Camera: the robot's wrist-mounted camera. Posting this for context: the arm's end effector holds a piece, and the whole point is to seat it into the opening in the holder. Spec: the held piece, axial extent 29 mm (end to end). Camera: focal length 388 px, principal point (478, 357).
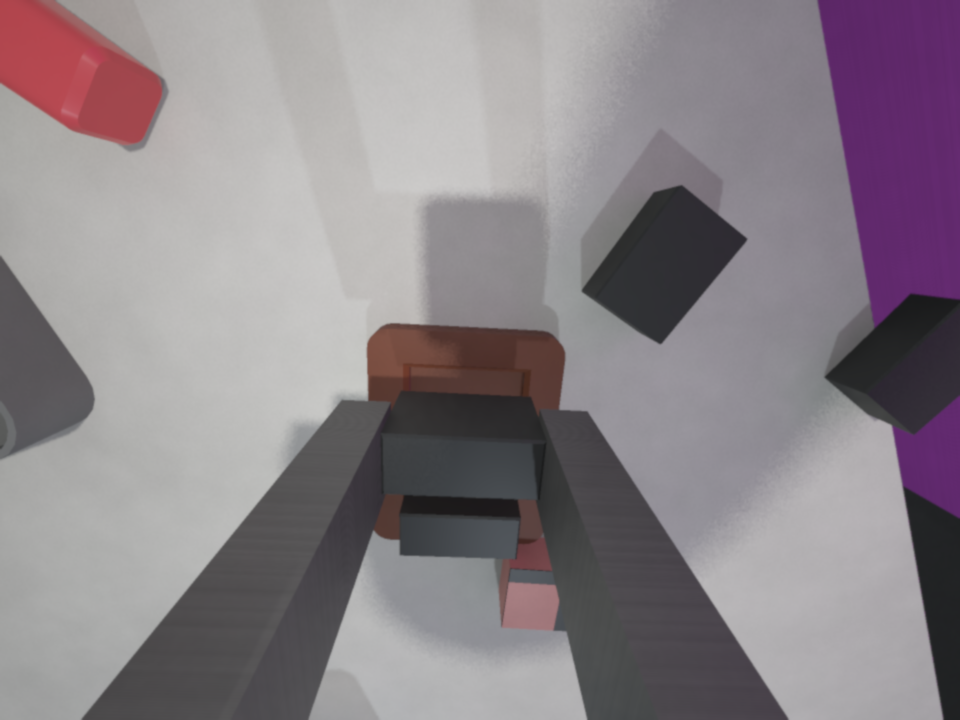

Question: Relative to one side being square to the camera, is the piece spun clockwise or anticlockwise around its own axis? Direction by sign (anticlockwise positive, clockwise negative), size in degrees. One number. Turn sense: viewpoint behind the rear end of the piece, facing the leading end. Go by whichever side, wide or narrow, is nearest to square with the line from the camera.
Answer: 0
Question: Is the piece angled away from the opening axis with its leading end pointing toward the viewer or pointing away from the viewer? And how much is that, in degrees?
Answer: 0 degrees
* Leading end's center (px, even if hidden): (465, 417)
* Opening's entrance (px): (466, 395)
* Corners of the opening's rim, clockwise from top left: (408, 368), (525, 374), (520, 421), (408, 416)
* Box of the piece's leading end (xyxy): [403, 391, 528, 442]
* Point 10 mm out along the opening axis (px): (465, 406)
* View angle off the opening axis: 23 degrees
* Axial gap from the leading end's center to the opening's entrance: 18.7 mm
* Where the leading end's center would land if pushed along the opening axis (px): (465, 395)
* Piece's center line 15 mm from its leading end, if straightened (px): (464, 440)
